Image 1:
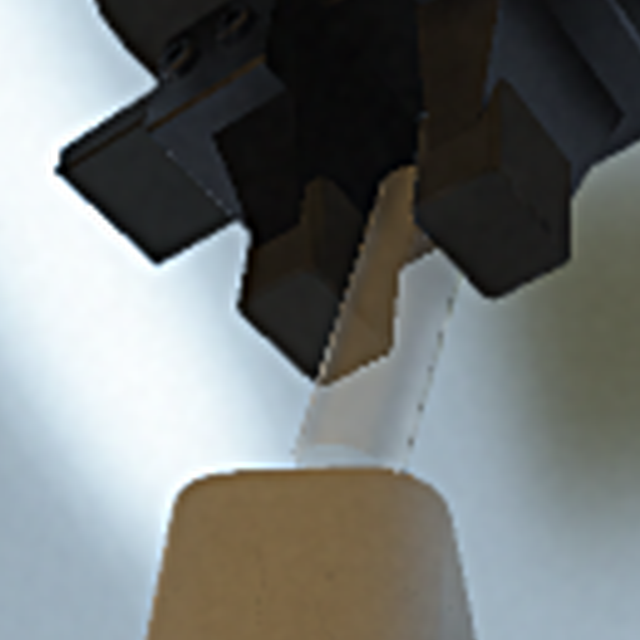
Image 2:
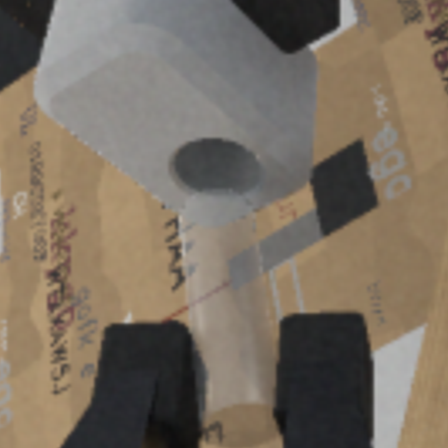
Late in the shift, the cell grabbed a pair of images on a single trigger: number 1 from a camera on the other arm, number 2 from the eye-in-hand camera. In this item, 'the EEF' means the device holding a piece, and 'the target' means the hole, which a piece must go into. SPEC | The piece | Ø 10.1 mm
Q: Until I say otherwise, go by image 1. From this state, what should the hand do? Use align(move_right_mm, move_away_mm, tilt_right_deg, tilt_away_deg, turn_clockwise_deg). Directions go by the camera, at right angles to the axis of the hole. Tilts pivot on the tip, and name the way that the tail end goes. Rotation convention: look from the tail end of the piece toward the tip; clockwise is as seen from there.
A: align(0.2, 0.6, -8, 7, 0)
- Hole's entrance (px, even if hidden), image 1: (340, 538)
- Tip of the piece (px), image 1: (345, 476)
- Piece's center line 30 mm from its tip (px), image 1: (417, 244)
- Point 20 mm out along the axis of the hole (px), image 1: (358, 382)
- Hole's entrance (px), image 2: (217, 172)
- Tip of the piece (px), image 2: (216, 212)
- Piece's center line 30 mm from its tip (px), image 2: (239, 388)
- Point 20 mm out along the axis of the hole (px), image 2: (204, 284)
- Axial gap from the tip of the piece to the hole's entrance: 7 mm
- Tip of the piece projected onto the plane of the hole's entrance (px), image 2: (220, 174)
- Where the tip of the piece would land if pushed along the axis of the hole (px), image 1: (338, 533)
